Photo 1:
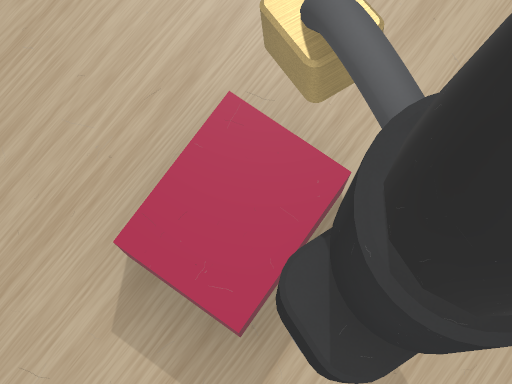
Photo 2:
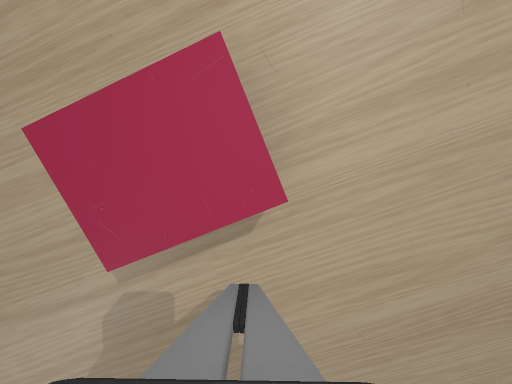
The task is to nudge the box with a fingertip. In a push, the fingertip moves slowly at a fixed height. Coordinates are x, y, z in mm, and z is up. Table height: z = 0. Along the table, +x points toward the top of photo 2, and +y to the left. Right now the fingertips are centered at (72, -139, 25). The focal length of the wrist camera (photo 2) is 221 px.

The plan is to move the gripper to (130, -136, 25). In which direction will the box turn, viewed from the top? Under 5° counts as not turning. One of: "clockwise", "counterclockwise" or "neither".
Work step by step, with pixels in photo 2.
The push goes from (244, 287) to (236, 179).
In photo 2, it goes mostly up.
The center of mass is at (174, 162). Projected to the push's height, it's at (170, 163).
The push's line passes right of the center of mass.
Pushing up, right of the center of mass, turns it counterclockwise.
Answer: counterclockwise

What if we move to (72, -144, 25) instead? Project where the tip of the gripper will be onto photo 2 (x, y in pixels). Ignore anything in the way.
(253, 287)

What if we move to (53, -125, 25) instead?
(219, 316)
